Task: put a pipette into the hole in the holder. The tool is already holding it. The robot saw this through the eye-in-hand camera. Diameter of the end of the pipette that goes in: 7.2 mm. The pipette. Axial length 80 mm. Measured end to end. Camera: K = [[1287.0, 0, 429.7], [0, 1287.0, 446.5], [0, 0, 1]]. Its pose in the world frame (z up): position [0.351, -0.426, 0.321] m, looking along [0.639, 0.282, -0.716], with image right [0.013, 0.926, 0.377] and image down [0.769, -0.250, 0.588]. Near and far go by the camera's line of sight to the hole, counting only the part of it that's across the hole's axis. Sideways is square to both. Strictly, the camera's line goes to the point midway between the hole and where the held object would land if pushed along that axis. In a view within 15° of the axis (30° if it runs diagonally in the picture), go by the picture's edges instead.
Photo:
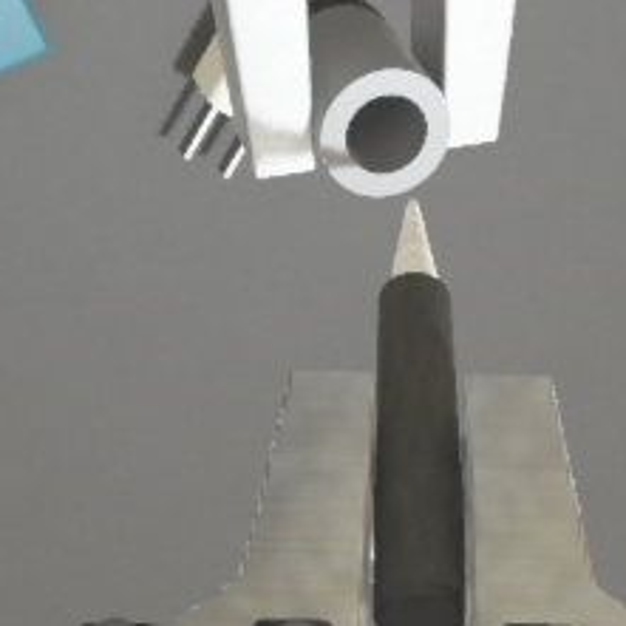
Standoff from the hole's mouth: 12.0 mm
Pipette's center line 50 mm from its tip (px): x=417, y=424

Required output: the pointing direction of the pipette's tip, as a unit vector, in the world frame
[-0.01, 0.36, -0.93]

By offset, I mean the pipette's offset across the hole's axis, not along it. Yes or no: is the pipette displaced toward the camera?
No
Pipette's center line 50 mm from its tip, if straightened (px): x=541, y=408
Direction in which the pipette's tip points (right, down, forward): [-0.02, -0.65, 0.76]
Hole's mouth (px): x=386, y=135
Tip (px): x=412, y=204
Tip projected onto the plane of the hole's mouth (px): x=388, y=166

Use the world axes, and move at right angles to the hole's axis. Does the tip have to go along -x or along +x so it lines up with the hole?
-x

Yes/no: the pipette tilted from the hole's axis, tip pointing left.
No
